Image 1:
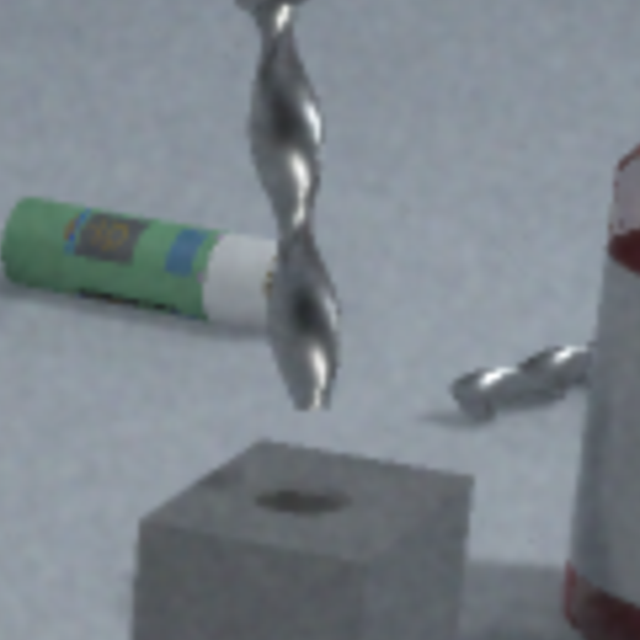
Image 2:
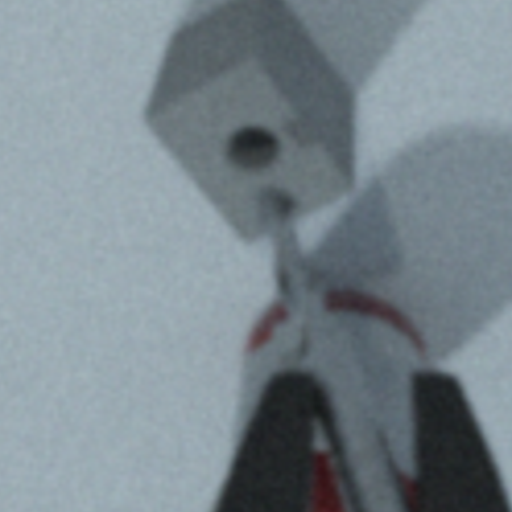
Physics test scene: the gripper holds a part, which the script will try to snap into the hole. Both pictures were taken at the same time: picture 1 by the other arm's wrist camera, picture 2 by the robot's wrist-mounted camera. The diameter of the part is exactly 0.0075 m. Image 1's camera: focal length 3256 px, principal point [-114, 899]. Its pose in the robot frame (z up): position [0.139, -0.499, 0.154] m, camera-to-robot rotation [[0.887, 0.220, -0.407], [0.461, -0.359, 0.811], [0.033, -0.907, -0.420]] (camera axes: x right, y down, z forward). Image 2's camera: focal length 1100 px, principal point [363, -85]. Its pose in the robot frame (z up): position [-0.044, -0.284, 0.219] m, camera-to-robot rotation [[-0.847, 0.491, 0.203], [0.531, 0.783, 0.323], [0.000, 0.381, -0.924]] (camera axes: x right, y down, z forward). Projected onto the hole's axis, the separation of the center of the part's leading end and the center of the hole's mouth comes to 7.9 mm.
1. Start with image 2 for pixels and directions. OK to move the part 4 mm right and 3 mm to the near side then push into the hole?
Not yet. That move goes the wrong way. Tilt the part's back end 15 degrees left and 3 degrees to the far side, pivoting on its leading end. Move the part 4 mm left and 3 mm to the near side. Then push it straight in.
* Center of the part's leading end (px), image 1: [311, 407]
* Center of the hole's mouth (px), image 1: [297, 497]
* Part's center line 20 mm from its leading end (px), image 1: [293, 208]
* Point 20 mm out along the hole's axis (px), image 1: [315, 302]
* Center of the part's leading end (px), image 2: [272, 195]
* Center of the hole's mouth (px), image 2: [253, 150]
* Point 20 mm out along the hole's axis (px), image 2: [242, 222]
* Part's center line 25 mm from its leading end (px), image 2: [304, 289]
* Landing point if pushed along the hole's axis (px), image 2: [275, 168]
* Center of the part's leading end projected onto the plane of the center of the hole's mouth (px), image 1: [305, 481]
